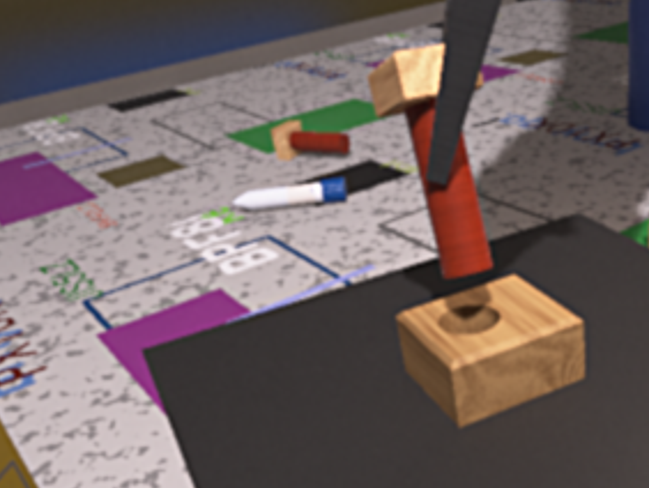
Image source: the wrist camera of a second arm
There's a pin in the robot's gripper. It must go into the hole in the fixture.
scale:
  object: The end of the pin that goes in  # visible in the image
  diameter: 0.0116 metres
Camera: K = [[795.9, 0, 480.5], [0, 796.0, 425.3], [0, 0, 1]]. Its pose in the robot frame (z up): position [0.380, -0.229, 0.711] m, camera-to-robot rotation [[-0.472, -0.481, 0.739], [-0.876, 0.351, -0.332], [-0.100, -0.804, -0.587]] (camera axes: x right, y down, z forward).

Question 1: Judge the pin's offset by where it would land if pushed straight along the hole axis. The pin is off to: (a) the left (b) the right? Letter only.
b
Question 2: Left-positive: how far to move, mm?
1.1 mm
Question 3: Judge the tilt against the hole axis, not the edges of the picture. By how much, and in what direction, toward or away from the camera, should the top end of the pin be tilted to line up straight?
21° toward the camera
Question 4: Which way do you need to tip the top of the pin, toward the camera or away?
toward
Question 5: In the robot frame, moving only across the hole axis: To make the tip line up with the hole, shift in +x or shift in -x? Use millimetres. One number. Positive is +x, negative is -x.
0.5
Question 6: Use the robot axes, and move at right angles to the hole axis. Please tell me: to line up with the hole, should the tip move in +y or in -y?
+y
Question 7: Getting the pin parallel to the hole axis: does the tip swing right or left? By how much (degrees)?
6° left
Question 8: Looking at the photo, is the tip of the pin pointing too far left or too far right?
It's pointing too far right.
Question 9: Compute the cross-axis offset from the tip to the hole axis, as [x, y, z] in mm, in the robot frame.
[0.5, 1.0, 0.0]
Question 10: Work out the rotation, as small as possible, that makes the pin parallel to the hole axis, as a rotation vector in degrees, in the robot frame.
[-3, -22, 0]
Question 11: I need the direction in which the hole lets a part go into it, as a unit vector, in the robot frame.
[0.00, 0.00, -1.00]
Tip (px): (468, 272)
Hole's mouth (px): (469, 319)
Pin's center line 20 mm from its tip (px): (447, 183)
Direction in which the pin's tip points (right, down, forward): [0.22, 0.94, 0.26]
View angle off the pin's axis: 86°
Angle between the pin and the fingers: 33°
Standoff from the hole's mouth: 12.2 mm
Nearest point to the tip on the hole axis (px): (463, 272)
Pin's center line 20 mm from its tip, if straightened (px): (457, 186)
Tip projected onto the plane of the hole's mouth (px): (473, 319)
